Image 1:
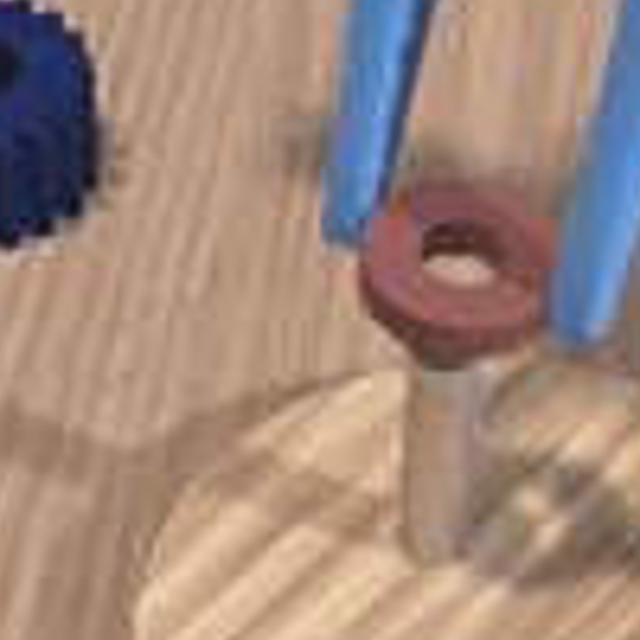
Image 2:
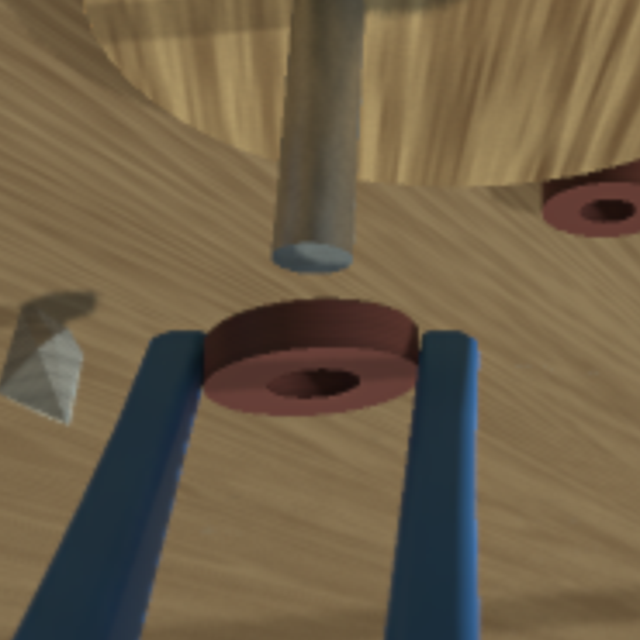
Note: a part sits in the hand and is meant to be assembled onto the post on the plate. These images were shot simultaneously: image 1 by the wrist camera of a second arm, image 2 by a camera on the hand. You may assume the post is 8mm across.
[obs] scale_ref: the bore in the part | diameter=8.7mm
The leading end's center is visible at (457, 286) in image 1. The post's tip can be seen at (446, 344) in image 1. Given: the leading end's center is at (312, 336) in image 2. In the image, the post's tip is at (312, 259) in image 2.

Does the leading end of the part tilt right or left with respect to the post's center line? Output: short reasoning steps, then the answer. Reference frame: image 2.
Leading end at (312, 336)
10 mm back along its center line: (315, 439)
If it were straight, that would be at (306, 439)
The difference has a component of 9.3 px right
At about 11.03 px/mm, that's 9.3 / 11.03 = 0.8 mm
Its rear end leans asin(0.8 / 10) = 5° that way, so its leading end points left
Final answer: Left
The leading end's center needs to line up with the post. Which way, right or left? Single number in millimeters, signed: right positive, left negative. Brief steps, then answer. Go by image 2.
Leading end at (312, 336), post at (312, 259)
Gap along the axis ≈ 8.1 mm
Pushed straight on, it lands at (317, 257)
Its miss has a component of 5.4 px right
Scale that way ≈ 10.27 px/mm
Offset = 5.4 / 10.27 = 0.5 mm
Final answer: -0.5
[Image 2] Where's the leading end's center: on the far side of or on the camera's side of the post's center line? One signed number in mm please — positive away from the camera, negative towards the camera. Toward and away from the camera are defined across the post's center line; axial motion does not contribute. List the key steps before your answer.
Image 2: leading end at (312, 336), post at (312, 259)
Image 1: leading end at (457, 286), post at (446, 344)
Let g be the gap along the axis, d the offset away from image 2's camera, and s the offset to the right in image 2
s ≈ 0.5 mm
In image 2 it looks 7.4 mm out along the axis: 0.92 g + 0.38 d = 7.4
In image 1 it looks 5.8 mm out along the axis: 0.71 g - 0.57 d - 0.42 s = 5.8
Solving: g = 8.2 mm, d = -0.3 mm
Final answer: -0.3
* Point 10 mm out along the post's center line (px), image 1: (451, 271)
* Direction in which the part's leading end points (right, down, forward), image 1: [-0.08, 0.57, 0.82]
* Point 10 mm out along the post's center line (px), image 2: (305, 356)
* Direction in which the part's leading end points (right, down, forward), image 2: [-0.11, -0.87, 0.49]
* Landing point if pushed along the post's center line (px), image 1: (453, 345)
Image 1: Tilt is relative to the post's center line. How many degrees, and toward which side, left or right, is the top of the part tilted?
4 degrees, right
